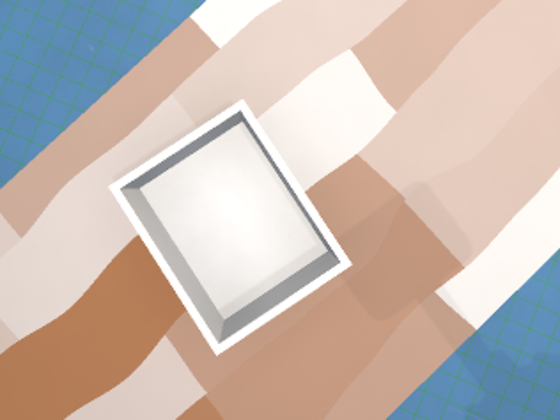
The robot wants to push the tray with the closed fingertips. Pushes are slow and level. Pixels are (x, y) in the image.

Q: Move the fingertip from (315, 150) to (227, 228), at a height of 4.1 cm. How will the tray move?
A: It slides along with almost no turn.
